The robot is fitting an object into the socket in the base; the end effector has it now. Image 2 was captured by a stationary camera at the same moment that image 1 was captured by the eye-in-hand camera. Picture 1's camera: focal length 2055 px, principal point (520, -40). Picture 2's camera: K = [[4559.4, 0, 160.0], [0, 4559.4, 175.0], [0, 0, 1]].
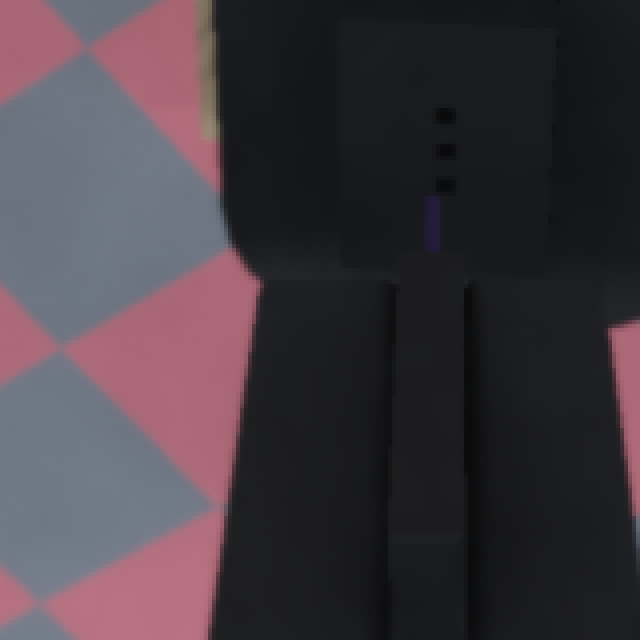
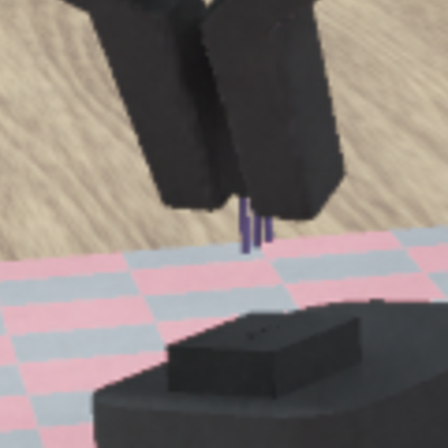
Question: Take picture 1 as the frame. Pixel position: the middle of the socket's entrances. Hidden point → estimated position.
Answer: (445, 152)
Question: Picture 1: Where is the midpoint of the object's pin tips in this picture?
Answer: (433, 237)
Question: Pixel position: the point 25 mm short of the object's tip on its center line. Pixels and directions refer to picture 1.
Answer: (428, 565)
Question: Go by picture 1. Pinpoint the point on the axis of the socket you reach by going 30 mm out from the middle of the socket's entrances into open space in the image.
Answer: (403, 486)
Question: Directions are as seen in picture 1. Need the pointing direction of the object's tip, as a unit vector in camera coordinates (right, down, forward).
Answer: [-0.03, -0.51, 0.86]
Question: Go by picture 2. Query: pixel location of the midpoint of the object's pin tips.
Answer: (257, 247)
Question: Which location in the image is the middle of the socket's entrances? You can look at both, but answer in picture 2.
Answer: (263, 330)
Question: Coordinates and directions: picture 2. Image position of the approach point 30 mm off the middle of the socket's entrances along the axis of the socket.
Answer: (245, 50)
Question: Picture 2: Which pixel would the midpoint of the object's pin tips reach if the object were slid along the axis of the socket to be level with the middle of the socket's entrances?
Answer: (262, 330)
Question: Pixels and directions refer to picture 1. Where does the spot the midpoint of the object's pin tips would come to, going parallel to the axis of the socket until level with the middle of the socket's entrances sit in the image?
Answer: (444, 152)
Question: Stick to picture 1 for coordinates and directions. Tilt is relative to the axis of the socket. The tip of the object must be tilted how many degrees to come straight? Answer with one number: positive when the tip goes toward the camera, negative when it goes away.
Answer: -2.5°
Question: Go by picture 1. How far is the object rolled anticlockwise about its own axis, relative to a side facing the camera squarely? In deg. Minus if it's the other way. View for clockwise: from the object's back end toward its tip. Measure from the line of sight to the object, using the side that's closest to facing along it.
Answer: 1.4
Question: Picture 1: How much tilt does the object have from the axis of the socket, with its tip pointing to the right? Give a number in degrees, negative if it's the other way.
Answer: -3.9
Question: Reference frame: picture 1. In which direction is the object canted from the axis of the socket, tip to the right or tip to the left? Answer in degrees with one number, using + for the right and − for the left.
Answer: -3.9
